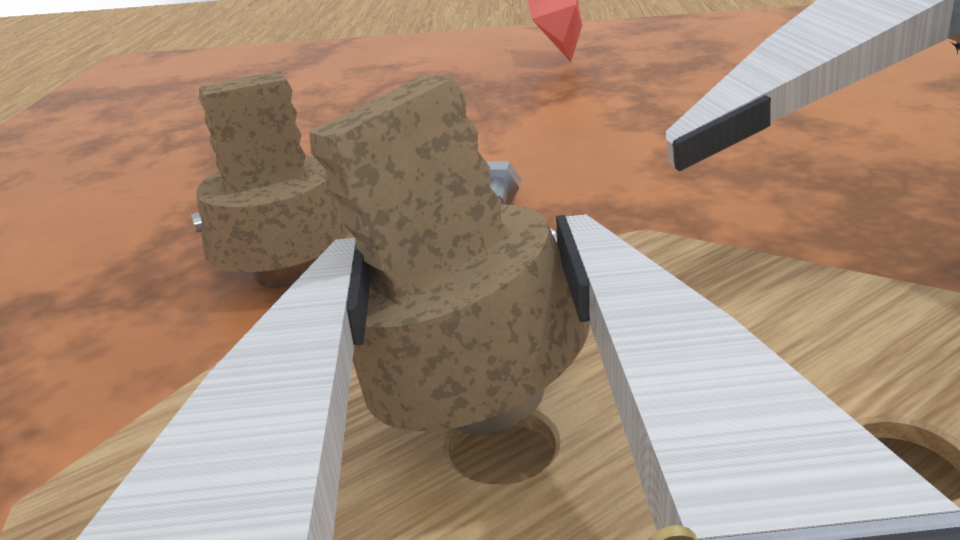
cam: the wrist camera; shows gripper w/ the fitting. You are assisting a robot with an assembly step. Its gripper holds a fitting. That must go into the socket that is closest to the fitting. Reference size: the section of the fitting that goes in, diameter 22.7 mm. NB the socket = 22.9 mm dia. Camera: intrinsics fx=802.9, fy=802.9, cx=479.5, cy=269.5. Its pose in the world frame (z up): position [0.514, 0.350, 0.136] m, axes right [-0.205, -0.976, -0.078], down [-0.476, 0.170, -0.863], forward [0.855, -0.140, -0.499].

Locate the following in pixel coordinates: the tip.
[495, 399]
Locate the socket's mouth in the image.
[501, 441]
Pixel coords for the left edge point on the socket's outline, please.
[448, 446]
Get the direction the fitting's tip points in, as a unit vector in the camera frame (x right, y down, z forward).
[0.30, 0.84, 0.46]
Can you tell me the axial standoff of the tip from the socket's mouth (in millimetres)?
7.1 mm
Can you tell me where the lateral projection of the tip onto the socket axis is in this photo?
[499, 416]
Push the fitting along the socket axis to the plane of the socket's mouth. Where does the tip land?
[497, 425]
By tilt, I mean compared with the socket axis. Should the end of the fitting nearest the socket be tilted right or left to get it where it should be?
left
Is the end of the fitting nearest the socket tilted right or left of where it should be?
right
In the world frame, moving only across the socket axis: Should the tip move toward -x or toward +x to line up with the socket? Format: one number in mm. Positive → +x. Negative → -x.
-5.4
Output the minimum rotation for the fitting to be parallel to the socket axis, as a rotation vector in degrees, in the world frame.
[13, -4, 0]
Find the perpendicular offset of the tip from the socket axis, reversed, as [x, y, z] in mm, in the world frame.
[-5.4, 0.3, 0.0]
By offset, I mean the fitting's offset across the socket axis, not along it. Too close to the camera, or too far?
Too far.
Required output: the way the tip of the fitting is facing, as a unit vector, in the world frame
[-0.07, -0.22, -0.97]
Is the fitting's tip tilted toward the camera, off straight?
Yes.
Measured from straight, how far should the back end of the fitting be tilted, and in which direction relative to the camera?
2°, toward the camera
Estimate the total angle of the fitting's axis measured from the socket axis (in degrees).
13°
